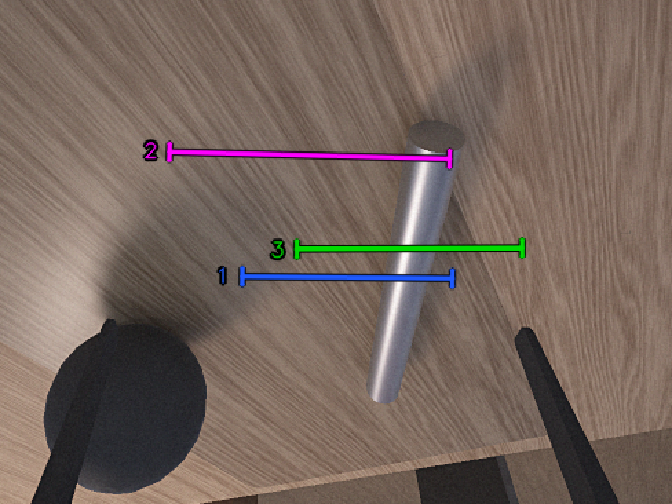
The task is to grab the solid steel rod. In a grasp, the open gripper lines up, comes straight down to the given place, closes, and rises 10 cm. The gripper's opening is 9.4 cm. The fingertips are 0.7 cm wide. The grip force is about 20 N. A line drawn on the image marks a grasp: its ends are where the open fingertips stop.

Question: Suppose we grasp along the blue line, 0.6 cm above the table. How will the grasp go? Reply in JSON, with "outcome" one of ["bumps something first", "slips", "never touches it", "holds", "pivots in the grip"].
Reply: {"outcome": "holds"}
